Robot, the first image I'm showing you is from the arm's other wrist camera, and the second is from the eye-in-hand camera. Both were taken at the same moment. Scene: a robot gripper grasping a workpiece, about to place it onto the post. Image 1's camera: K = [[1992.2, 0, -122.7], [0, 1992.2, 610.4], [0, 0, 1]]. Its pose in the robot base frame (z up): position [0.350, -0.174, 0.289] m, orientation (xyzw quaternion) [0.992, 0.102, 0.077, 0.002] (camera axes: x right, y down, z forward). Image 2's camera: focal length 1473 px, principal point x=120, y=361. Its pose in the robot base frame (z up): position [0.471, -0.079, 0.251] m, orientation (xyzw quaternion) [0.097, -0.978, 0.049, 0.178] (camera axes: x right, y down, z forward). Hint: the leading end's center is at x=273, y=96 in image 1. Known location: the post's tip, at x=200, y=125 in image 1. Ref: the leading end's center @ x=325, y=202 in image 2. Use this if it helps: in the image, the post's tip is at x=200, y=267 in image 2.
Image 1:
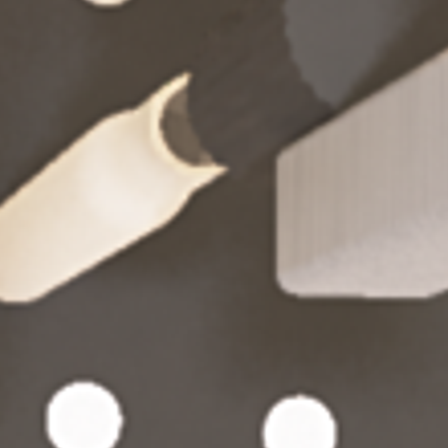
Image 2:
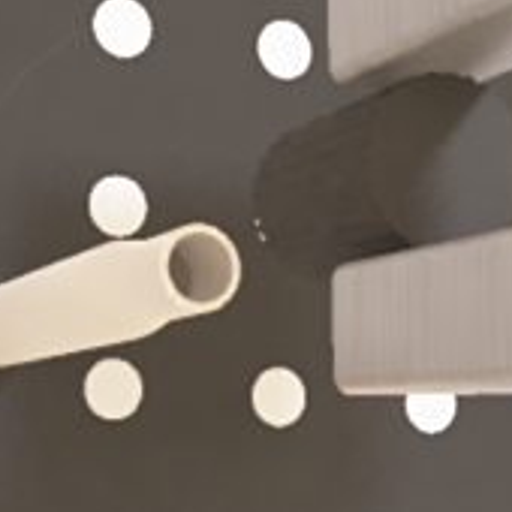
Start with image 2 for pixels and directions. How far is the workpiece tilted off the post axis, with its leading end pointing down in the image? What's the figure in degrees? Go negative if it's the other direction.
-1
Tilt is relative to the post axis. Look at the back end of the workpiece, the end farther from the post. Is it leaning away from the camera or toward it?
Toward it
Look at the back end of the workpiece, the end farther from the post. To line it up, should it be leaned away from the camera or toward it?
Away
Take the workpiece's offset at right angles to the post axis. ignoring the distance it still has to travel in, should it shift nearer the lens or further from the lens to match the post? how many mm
nearer the lens, 3.0 mm
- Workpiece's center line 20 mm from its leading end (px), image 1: x=365, y=33
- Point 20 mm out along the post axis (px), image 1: x=266, y=78
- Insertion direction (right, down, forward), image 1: [-0.15, -0.02, 0.99]
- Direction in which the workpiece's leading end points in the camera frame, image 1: [-0.17, 0.00, 0.98]
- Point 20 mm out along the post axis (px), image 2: x=275, y=245
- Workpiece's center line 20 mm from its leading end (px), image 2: x=427, y=171
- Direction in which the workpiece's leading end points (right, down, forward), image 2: [-0.34, 0.04, 0.94]
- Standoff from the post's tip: 27.7 mm
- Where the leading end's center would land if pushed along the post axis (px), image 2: x=215, y=239
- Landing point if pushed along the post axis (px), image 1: x=181, y=159
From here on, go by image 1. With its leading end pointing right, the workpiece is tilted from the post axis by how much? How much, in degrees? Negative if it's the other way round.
-1
